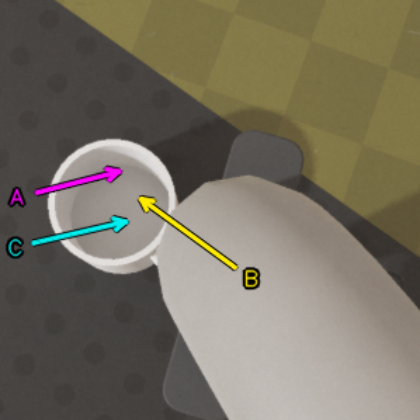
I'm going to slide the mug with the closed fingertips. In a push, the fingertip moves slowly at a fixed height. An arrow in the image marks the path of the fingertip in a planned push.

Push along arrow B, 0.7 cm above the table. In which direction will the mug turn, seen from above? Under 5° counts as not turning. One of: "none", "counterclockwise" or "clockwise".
counterclockwise

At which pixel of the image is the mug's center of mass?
(125, 217)

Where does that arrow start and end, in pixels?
From (235, 267) to (141, 198)
